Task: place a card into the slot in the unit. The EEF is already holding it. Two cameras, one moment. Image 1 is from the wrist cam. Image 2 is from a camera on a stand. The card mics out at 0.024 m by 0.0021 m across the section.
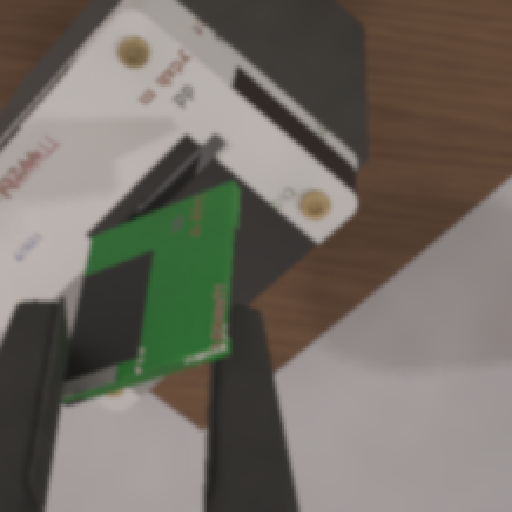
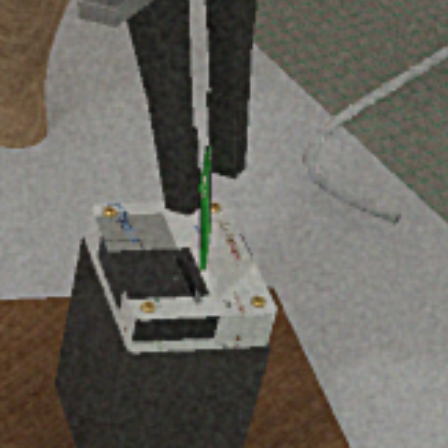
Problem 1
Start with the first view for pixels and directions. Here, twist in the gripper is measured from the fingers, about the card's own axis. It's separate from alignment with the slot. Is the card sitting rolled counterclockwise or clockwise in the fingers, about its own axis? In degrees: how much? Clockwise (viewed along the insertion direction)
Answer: counterclockwise, 29.8 degrees
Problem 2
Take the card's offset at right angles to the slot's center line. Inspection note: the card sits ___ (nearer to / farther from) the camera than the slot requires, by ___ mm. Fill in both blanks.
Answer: Nearer to, 4 mm
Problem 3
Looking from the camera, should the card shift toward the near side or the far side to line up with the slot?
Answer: Far side
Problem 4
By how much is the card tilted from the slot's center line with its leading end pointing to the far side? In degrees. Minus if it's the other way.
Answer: -9.4
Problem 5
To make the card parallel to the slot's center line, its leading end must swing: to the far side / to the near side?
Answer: far side
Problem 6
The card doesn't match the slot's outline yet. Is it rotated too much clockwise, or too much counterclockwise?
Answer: It's rotated too much clockwise.
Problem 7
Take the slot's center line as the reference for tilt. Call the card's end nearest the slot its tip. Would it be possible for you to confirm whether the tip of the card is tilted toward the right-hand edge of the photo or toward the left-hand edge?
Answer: It is tilted toward the left-hand edge.
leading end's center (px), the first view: [164, 213]
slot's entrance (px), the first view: [169, 190]
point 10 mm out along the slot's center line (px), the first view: [159, 221]
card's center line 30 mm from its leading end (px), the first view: [142, 366]
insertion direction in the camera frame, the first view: [0.18, -0.49, 0.85]
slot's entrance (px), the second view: [189, 278]
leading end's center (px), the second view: [205, 250]
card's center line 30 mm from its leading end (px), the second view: [205, 170]
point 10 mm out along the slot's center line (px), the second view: [195, 254]
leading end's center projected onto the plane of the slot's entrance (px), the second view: [196, 285]
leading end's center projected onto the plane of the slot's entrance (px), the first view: [178, 168]
